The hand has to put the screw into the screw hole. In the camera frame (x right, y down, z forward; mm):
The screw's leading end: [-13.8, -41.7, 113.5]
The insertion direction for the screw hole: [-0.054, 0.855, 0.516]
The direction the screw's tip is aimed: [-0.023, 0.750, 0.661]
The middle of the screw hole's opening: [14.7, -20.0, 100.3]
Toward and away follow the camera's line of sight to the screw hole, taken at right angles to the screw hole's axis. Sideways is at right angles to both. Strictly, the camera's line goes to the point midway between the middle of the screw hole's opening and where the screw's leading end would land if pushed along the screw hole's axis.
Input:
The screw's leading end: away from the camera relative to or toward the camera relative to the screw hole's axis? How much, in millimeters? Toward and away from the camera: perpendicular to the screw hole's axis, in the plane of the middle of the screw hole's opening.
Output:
22 mm away

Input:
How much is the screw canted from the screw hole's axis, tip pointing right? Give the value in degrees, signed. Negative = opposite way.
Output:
+2

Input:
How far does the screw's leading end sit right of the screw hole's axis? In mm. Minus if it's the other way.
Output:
-29

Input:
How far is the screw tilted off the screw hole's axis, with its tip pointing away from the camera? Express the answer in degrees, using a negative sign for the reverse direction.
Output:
+10
